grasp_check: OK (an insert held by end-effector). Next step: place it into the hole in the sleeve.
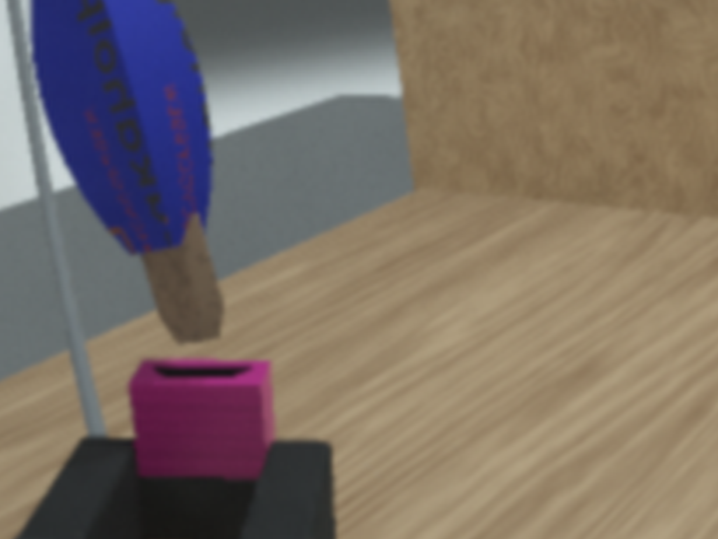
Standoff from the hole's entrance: 4 mm
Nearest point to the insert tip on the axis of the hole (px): (197, 341)
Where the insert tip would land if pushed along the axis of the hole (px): (198, 371)
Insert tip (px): (195, 341)
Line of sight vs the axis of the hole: 64°
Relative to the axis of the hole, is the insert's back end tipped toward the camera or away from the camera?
Away
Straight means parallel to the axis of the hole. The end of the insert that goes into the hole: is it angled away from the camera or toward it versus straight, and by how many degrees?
Toward the camera, 15°
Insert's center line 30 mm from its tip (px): (122, 97)
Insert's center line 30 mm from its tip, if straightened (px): (170, 93)
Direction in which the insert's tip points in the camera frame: [0.25, 0.95, 0.18]
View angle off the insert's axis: 82°
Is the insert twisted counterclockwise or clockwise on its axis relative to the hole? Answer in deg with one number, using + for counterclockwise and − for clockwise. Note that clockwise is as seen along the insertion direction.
-35
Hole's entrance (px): (200, 371)
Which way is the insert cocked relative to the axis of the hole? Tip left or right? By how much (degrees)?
Right, 11°
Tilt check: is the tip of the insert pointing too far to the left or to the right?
right
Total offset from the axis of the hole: 0 mm
